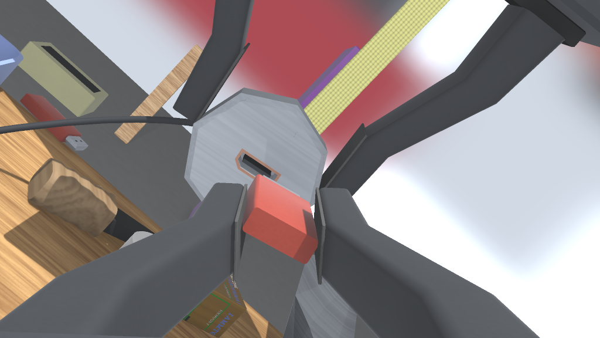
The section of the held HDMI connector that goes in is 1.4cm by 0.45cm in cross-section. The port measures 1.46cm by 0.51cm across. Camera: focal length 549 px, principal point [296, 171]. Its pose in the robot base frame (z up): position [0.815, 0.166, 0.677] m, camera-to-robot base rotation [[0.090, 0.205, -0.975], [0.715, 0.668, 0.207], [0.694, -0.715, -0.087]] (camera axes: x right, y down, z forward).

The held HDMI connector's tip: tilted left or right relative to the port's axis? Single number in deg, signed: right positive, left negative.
-1
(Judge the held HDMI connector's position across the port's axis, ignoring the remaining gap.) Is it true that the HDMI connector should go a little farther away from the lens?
No
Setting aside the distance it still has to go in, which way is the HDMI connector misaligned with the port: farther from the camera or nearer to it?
Farther
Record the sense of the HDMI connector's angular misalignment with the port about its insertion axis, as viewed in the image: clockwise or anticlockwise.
anticlockwise
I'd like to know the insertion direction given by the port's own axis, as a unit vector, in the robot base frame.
[-0.99, 0.00, 0.10]
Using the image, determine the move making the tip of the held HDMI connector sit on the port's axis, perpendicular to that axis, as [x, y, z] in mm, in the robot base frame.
[-0.2, -8.6, -2.2]
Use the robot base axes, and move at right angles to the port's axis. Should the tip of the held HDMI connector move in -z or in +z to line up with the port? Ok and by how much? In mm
2.2 mm -z
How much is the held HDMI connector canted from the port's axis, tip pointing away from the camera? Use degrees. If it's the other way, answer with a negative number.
4
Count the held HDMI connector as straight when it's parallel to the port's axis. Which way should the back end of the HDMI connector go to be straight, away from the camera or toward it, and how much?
Away from the camera, 4 degrees.
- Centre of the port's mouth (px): [256, 169]
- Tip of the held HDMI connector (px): [278, 190]
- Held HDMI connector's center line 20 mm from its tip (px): [279, 207]
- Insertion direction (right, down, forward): [-0.02, -0.28, 0.96]
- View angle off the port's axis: 16°
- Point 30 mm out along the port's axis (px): [250, 197]
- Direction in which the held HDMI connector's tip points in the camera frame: [-0.05, -0.22, 0.97]
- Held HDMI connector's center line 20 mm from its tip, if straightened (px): [277, 211]
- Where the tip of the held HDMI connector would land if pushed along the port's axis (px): [278, 181]
